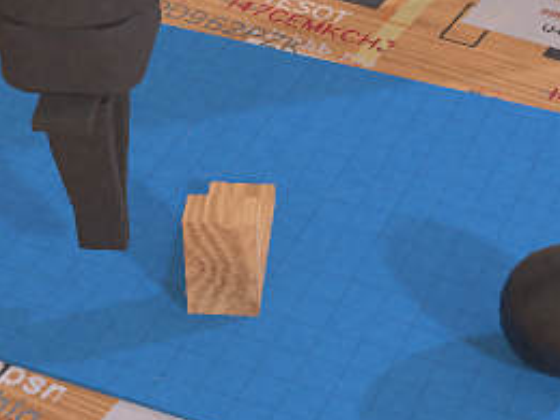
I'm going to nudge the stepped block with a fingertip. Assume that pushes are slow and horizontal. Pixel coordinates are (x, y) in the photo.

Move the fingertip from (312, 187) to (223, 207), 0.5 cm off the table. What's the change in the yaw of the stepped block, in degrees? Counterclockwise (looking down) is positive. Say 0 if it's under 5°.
34
